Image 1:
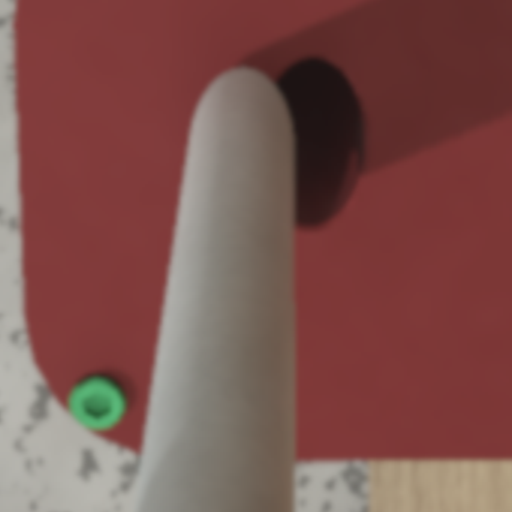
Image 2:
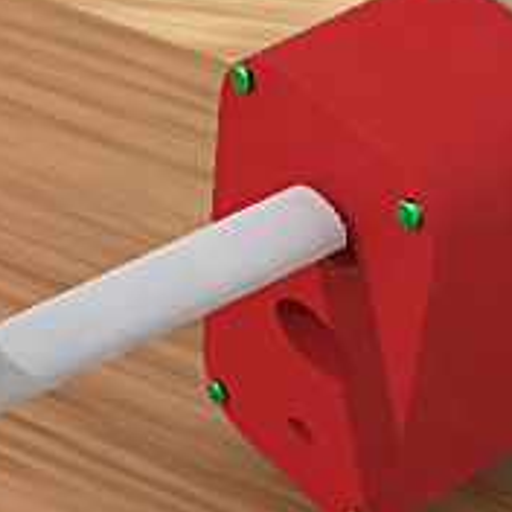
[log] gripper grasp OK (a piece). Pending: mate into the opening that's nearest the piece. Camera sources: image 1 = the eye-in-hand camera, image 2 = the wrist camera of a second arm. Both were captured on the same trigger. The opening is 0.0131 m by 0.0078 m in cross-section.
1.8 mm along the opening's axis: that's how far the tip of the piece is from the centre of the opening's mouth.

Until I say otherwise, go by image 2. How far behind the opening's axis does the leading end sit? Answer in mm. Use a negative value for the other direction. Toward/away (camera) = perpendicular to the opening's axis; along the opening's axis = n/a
-4.1
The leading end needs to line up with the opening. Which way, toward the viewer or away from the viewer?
Away
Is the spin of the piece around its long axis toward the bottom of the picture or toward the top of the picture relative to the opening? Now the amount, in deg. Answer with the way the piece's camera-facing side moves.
Down, 1 deg
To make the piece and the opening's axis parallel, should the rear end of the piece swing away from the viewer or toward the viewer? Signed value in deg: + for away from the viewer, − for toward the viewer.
1
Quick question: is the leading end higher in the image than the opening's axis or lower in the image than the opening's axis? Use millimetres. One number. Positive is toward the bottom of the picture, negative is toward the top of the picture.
-3.2
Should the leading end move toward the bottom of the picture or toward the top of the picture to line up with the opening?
Down
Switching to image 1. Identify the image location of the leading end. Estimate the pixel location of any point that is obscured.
(241, 151)
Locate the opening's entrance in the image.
(312, 144)
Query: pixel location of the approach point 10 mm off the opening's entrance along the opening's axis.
(318, 191)
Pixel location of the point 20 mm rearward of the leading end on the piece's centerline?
(233, 258)
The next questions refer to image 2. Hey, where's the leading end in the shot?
(320, 215)
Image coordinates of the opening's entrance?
(326, 237)
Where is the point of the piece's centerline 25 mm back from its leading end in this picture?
(184, 280)
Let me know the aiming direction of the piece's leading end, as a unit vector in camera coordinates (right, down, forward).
[0.81, -0.44, 0.39]
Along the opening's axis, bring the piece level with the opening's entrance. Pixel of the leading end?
(330, 210)
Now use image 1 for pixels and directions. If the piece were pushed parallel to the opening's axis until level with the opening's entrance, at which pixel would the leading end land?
(241, 143)
